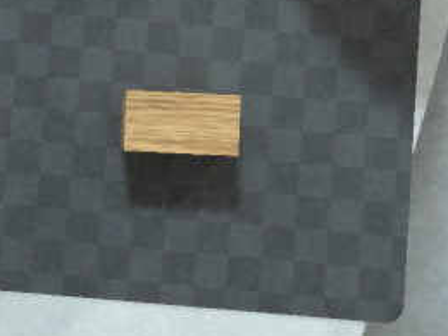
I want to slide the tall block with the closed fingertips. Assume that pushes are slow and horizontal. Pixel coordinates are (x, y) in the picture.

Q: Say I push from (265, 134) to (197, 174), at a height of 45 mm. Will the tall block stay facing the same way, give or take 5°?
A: No.
